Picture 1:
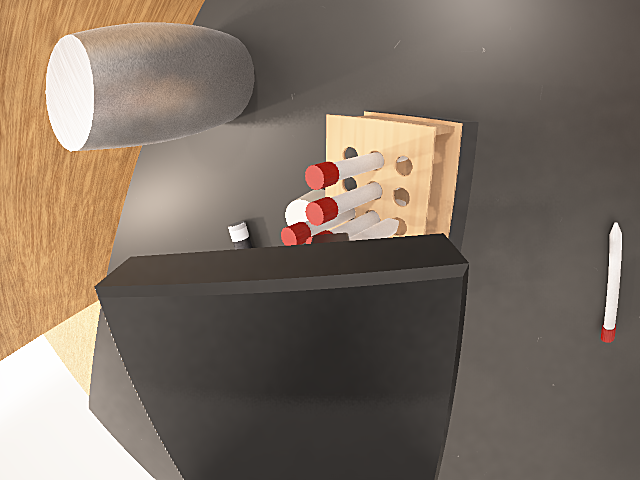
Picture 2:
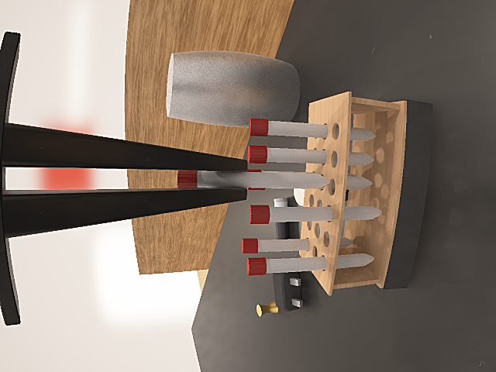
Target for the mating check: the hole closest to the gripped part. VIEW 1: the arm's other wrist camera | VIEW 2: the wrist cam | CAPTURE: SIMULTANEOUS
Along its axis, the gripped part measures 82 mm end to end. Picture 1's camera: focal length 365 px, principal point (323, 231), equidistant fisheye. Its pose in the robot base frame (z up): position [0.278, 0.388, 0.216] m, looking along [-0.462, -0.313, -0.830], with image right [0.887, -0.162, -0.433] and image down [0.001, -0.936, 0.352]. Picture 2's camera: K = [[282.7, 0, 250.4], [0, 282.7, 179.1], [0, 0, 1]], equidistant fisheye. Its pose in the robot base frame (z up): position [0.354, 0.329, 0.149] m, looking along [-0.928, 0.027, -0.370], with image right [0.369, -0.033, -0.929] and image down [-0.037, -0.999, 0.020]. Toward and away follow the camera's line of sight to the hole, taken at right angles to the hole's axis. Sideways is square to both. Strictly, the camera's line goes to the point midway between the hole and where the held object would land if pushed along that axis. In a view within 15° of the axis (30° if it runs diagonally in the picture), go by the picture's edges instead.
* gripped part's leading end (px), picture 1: (397, 222)
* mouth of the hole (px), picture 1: (397, 227)
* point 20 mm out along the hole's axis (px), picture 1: (376, 239)
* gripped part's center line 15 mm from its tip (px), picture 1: (381, 231)
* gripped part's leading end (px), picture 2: (329, 181)
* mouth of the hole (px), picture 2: (331, 187)
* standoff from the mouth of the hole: 1.6 mm
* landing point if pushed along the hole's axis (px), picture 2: (332, 181)
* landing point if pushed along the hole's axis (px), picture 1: (399, 221)

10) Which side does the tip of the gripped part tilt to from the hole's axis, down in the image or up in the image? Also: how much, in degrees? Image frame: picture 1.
0°

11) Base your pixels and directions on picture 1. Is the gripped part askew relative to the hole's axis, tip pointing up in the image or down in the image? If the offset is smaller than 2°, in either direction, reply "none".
none
